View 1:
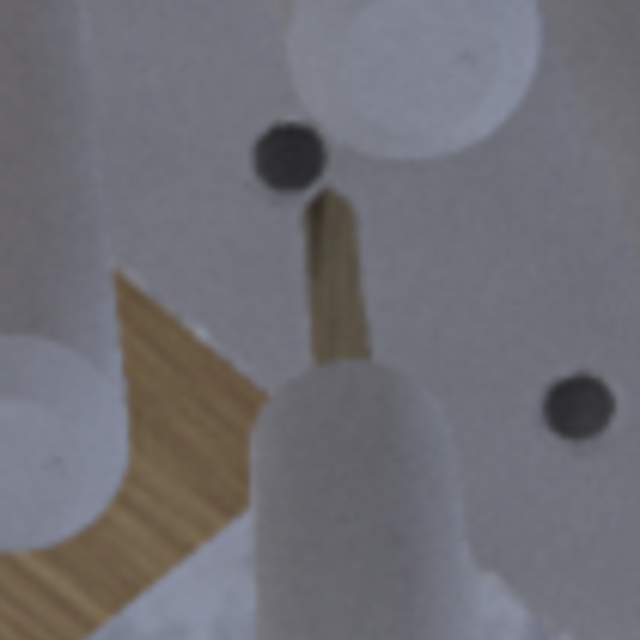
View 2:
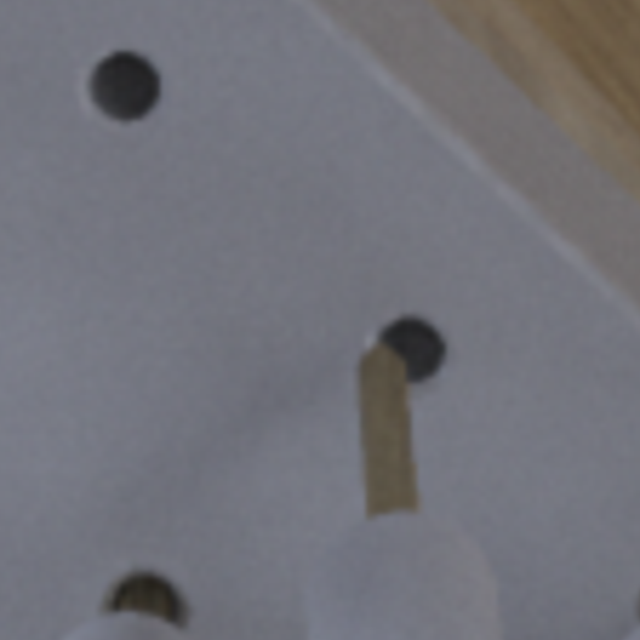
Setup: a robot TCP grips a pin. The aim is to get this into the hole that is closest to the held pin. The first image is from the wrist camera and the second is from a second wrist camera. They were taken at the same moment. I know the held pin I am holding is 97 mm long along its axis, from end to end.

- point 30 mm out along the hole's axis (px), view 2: (402, 526)
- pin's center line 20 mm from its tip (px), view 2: (389, 468)
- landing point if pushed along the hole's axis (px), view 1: (324, 179)

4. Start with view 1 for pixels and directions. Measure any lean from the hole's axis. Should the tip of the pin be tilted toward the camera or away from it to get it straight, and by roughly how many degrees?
Toward the camera, 3°

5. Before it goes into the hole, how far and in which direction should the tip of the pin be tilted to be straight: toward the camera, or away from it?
3° toward the camera
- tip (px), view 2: (378, 344)
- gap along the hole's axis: 1 mm
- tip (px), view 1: (326, 188)

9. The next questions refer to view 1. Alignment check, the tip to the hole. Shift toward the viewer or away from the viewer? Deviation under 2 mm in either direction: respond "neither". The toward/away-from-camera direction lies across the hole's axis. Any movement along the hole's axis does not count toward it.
neither

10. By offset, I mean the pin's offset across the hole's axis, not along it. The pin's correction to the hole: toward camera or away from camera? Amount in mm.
Toward camera, 1 mm.

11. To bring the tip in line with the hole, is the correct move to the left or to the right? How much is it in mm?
left, 2 mm

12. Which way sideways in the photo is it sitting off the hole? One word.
right
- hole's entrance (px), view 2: (409, 354)
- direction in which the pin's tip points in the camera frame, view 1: [-0.02, -0.43, 0.90]
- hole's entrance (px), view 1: (290, 162)

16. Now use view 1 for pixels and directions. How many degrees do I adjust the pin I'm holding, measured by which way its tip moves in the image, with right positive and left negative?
-3°

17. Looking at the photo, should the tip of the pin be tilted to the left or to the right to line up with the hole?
To the left.
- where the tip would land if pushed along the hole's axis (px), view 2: (378, 337)
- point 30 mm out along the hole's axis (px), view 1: (336, 384)

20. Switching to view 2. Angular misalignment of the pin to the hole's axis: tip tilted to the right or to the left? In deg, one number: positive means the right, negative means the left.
-3

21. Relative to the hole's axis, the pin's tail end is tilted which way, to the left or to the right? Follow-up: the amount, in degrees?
right, 3 degrees

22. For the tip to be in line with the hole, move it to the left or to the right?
right
